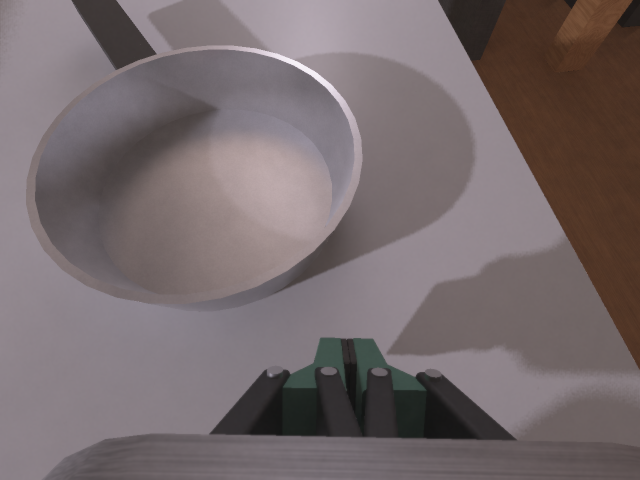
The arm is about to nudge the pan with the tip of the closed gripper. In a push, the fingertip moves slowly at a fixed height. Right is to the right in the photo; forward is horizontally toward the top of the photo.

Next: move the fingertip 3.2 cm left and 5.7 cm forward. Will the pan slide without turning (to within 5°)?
Yes

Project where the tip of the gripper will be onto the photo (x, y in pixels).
(268, 229)
